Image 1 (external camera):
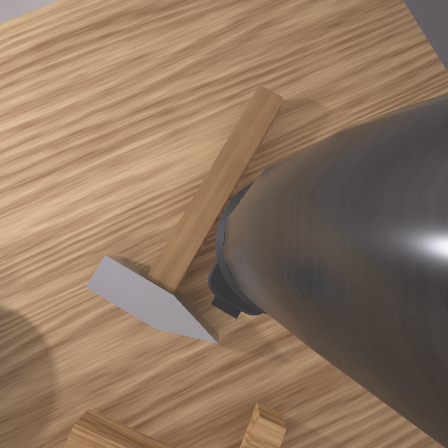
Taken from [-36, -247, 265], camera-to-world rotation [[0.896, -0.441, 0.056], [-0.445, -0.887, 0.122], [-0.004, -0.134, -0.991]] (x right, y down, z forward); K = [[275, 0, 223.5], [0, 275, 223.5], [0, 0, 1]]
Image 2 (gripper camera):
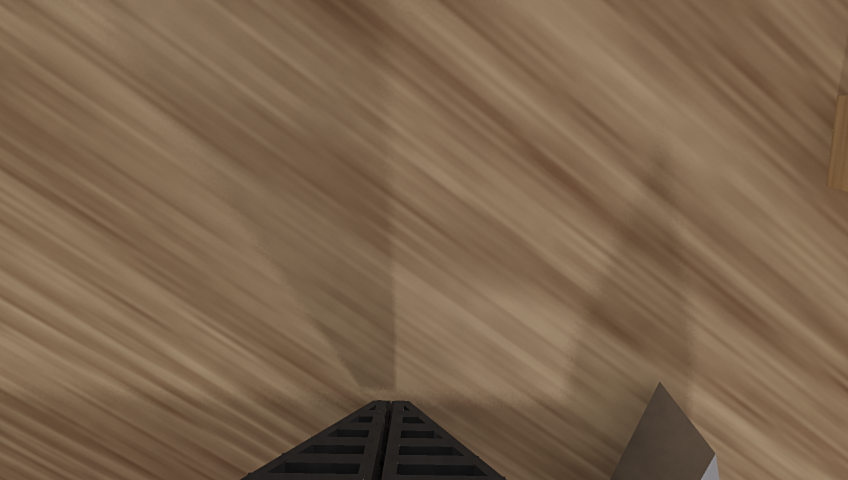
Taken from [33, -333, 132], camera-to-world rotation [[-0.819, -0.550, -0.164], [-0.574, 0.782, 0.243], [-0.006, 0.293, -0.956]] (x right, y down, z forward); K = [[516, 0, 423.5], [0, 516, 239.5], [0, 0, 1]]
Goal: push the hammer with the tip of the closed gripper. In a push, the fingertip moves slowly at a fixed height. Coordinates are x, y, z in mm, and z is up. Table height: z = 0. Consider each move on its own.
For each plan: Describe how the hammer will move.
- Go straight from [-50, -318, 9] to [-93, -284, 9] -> It slides, and turns clockwise by about 20° (seen from above).
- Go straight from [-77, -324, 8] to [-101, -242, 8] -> It slides, and turns counterclockwise by about 30° (seen from above).
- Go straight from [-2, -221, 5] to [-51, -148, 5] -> It slides, and turns counterclockwise by about 40° (seen from above).
